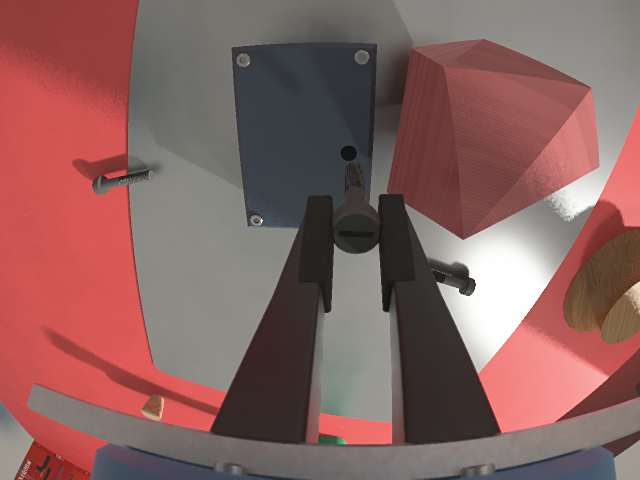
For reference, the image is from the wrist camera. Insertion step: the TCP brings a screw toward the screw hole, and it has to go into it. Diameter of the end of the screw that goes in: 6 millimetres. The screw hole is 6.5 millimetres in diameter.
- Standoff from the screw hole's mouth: 20 mm
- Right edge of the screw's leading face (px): (362, 169)
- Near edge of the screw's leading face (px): (354, 161)
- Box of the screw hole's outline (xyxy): [340, 145, 357, 161]
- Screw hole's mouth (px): (348, 153)
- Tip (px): (354, 169)
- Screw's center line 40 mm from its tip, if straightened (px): (355, 228)
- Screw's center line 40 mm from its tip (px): (356, 226)
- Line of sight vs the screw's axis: 19°
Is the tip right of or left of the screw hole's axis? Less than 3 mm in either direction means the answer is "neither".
neither
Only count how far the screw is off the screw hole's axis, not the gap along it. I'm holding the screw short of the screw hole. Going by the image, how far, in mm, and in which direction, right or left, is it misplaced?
2 mm, right
